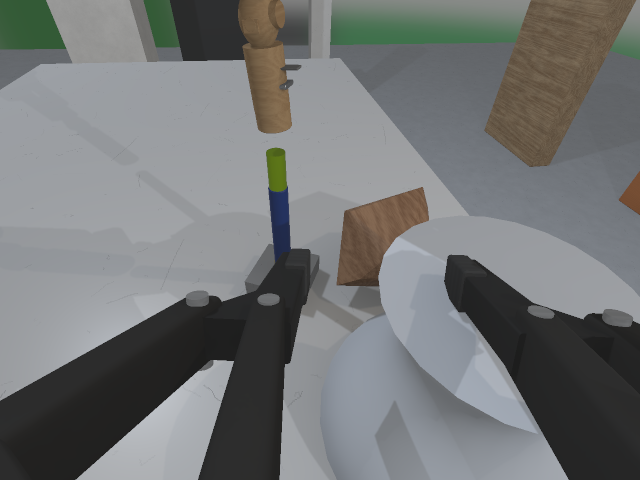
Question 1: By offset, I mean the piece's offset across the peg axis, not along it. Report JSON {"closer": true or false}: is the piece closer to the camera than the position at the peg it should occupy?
{"closer": false}
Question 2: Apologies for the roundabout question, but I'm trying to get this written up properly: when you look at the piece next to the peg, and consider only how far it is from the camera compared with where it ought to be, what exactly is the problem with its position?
It's too far from the camera
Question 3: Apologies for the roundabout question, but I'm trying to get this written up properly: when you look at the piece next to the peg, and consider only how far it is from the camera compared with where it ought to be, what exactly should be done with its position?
Move it closer to the camera
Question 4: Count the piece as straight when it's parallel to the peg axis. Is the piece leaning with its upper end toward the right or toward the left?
Its upper end is leaning toward the left.
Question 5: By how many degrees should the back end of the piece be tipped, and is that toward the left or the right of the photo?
5°, toward the right.
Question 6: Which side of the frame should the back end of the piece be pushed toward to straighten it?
Right
